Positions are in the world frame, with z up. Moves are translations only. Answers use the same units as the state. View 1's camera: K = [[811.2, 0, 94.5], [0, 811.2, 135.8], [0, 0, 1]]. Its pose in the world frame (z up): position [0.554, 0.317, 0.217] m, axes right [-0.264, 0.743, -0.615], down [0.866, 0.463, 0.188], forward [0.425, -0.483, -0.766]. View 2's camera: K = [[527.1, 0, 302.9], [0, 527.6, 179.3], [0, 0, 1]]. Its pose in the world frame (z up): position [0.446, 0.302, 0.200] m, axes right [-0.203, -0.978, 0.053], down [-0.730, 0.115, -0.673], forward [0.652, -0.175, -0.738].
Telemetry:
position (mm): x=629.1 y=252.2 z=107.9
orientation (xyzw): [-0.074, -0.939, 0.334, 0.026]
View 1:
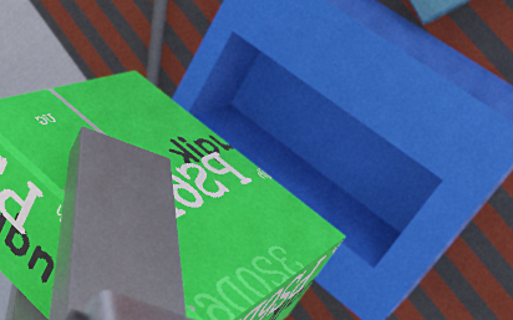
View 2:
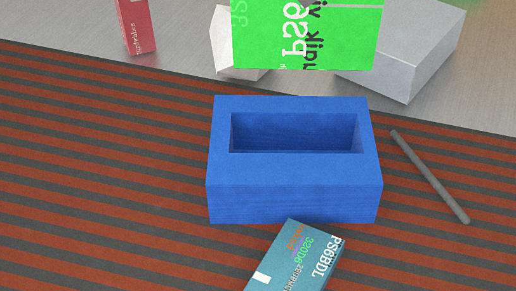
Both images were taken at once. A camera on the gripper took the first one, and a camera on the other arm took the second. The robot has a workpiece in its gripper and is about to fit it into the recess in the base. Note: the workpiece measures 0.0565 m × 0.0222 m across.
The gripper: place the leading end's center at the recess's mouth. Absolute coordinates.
x=628.4 y=253.1 z=64.6
